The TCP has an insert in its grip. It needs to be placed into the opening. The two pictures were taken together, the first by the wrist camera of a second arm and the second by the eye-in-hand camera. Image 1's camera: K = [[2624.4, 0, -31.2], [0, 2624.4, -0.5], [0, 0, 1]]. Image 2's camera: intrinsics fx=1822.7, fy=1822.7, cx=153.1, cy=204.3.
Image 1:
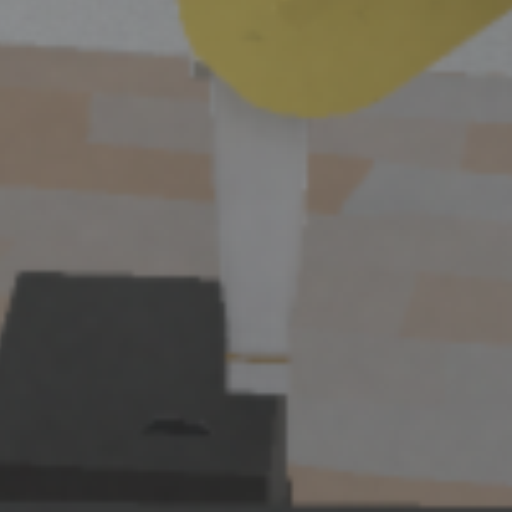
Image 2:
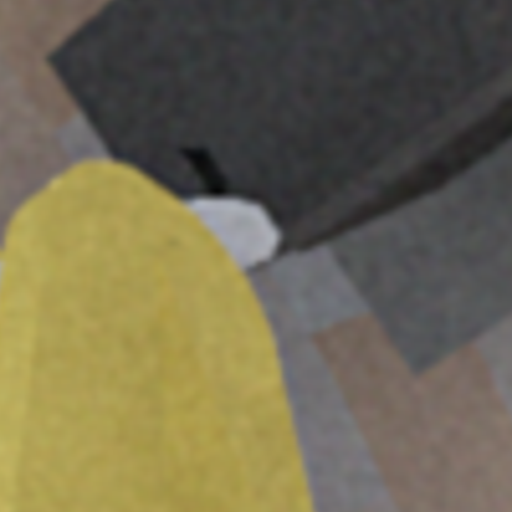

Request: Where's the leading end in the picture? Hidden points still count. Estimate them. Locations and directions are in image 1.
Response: [258, 388]
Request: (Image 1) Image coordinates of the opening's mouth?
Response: [176, 426]
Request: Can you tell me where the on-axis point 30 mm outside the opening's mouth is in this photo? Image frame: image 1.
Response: [172, 132]
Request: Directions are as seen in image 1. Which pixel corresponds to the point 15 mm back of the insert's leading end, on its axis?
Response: [259, 239]
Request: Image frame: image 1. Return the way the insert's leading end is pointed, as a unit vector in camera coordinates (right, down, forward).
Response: [0.03, 0.95, 0.30]
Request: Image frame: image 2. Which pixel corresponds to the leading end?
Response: [261, 225]
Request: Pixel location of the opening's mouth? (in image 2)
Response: [207, 171]
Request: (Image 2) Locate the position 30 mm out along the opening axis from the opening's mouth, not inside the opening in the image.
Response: [43, 225]
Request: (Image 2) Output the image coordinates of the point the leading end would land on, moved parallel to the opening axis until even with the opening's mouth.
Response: [273, 220]
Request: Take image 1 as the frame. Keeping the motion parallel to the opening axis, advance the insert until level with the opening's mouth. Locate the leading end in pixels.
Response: [258, 414]
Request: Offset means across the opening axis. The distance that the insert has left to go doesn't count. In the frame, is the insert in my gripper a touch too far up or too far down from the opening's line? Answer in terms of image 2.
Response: down
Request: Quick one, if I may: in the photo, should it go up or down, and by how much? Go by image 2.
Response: Up, 6.4 mm
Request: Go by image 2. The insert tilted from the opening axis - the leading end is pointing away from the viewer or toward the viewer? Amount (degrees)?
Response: Away, 4.3°
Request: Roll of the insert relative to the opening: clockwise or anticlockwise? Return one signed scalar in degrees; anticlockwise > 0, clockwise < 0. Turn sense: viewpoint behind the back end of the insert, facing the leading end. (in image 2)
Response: -1.1
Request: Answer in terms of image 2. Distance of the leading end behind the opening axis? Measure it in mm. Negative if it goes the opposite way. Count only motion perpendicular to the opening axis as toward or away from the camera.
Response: -4.7
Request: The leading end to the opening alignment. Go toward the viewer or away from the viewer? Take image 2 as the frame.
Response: Away
